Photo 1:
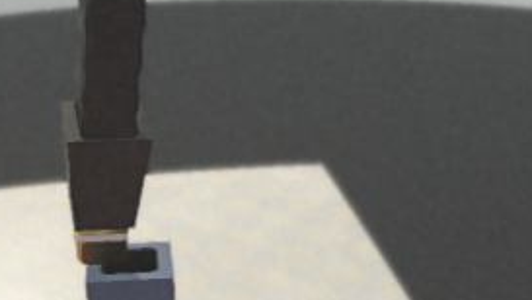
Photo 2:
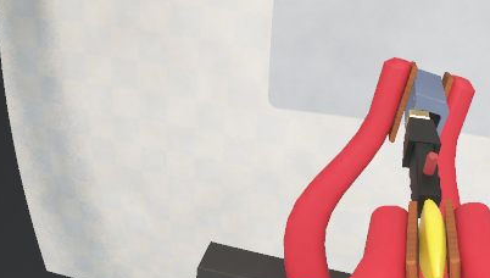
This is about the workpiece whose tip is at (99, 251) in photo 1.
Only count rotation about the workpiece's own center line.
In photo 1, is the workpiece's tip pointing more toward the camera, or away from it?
away

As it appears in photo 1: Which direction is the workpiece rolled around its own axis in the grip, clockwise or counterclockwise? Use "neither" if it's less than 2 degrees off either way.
clockwise

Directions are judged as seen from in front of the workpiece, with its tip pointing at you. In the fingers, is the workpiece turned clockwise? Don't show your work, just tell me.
no
